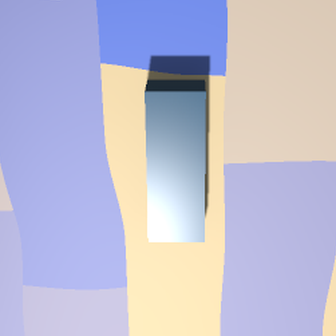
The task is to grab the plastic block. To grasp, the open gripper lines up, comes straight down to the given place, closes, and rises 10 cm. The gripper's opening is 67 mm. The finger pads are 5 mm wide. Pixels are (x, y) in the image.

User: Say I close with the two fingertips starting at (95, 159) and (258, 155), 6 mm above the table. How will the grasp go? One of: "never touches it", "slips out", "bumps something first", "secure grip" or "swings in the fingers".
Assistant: secure grip
